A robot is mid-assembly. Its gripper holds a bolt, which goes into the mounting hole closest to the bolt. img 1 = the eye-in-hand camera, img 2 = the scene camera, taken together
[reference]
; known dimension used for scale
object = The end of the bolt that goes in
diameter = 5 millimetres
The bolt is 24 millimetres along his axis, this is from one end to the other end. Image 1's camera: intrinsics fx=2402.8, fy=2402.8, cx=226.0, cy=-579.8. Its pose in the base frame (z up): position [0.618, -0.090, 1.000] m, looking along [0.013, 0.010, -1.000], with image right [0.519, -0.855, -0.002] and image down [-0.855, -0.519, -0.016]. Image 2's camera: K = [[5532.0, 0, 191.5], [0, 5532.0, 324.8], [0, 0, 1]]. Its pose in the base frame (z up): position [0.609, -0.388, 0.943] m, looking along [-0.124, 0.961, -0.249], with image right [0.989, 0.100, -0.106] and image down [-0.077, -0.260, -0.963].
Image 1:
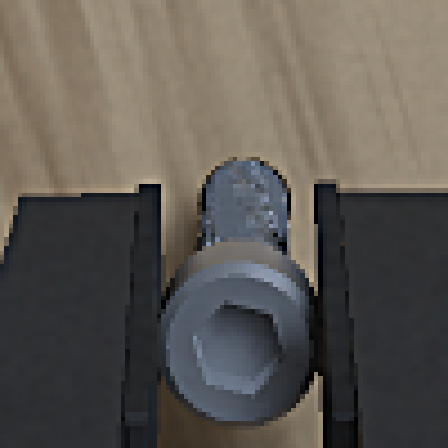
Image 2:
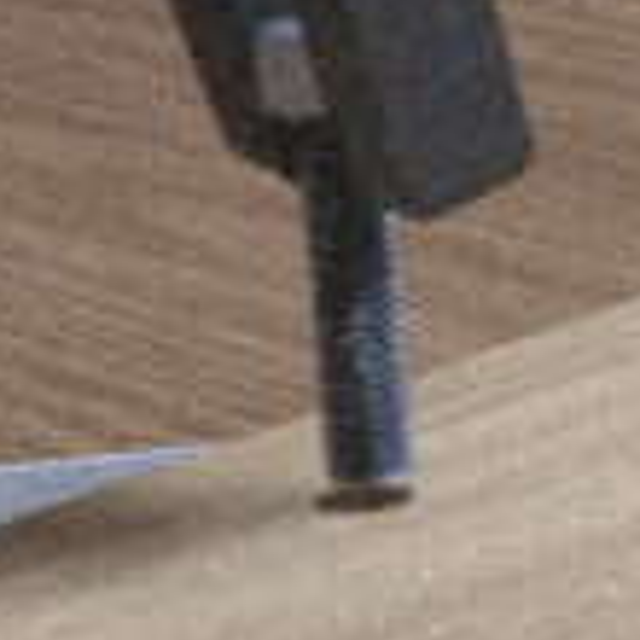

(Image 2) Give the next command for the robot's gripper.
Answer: It's lined up and straight, so push it straight in.
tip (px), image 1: (244, 201)
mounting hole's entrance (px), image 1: (245, 205)
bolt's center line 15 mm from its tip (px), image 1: (241, 287)
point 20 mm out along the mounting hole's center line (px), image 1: (247, 332)
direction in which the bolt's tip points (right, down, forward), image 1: [0.02, 0.04, 1.00]
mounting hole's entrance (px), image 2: (364, 499)
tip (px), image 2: (370, 476)
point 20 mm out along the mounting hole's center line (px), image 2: (325, 125)
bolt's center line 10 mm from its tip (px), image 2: (354, 289)
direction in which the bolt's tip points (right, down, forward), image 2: [0.09, 0.97, 0.23]
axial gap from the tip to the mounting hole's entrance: 1 mm
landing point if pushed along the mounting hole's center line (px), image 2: (373, 497)
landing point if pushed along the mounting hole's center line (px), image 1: (244, 195)
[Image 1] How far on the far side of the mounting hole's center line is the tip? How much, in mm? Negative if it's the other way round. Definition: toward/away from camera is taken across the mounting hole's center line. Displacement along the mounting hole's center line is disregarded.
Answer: -1
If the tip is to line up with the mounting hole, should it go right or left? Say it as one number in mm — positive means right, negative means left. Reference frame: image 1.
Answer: 0
